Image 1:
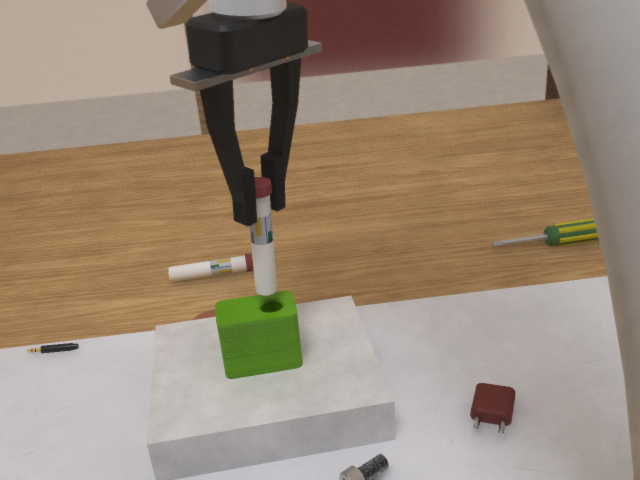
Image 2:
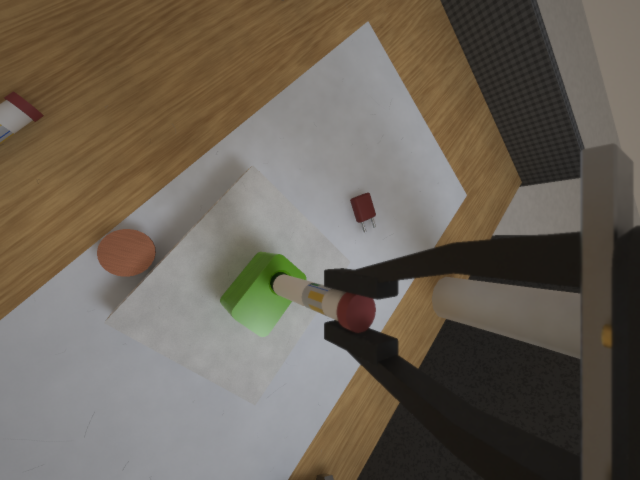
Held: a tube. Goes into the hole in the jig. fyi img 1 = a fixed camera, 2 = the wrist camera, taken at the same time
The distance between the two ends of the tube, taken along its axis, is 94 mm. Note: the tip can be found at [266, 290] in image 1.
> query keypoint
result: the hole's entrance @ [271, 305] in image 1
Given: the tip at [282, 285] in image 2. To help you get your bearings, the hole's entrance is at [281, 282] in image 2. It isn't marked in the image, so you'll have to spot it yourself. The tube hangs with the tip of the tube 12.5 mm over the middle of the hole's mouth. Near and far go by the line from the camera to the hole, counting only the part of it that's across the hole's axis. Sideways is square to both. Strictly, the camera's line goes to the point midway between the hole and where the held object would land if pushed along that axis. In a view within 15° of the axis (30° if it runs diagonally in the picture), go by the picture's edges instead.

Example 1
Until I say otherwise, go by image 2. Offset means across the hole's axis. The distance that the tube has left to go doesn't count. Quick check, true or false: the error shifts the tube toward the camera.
True
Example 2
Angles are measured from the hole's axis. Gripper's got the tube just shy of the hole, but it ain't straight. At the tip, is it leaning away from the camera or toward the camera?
Toward
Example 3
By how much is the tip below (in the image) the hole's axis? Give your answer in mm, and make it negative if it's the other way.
+1.4
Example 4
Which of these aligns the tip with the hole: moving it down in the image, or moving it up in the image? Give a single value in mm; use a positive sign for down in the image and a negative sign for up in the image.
-1.4
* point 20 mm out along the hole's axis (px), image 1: [268, 283]
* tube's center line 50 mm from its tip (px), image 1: [261, 235]
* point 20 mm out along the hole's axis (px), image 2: [290, 286]
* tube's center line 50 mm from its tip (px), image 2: [315, 296]
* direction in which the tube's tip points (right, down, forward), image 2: [-0.55, -0.01, 0.83]
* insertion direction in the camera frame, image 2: [-0.50, 0.00, 0.87]
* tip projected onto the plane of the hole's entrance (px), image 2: [277, 282]
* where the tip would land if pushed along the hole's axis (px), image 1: [268, 303]
